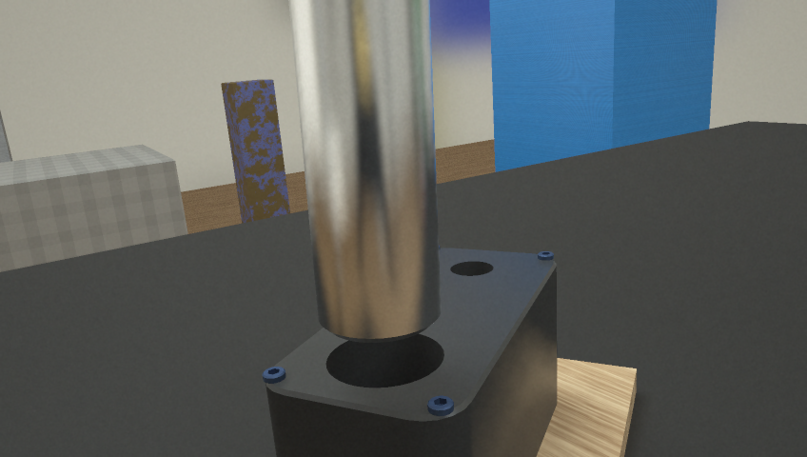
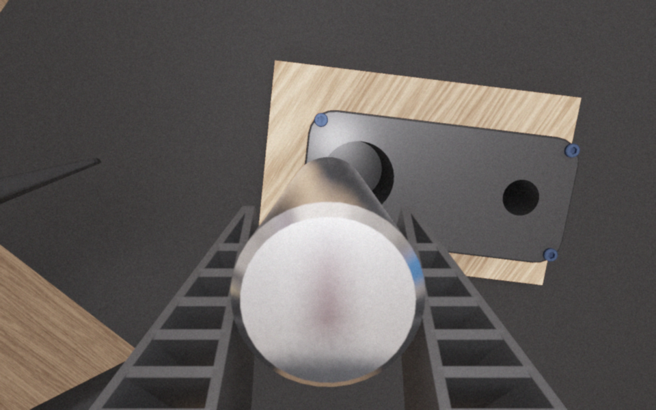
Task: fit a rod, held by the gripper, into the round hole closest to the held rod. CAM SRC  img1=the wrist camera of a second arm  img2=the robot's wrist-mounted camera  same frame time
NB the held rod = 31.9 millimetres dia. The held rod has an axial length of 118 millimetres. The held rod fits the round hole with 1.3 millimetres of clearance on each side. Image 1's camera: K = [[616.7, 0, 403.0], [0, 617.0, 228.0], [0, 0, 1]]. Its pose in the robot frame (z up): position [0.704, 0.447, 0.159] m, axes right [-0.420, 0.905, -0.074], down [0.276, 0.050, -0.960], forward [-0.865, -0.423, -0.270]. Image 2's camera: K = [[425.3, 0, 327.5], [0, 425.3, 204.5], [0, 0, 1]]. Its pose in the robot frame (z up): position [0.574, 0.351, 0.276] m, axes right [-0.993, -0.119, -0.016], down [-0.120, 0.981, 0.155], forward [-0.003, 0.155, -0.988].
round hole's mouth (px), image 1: (385,356)
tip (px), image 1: (380,319)
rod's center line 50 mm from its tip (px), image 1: (367,125)
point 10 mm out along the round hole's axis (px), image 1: (382,325)
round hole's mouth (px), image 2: (357,177)
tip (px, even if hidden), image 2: (328,193)
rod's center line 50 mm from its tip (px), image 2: (328,216)
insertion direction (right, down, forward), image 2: [0.02, -0.15, 0.99]
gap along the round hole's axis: 18 mm
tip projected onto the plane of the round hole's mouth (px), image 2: (328,188)
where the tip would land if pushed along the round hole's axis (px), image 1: (386,382)

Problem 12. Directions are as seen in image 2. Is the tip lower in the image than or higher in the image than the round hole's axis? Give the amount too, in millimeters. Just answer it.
lower, 5 mm

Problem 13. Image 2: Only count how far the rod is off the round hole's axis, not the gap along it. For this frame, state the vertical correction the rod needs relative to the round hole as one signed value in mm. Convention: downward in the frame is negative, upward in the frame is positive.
+5 mm

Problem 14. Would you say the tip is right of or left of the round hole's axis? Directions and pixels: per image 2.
left

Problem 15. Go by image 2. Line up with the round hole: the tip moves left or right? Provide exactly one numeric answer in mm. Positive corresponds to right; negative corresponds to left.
14

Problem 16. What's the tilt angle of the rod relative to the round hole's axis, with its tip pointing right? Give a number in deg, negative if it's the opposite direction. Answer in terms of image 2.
-0.9

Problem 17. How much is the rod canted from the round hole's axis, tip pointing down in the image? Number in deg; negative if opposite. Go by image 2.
-1.1
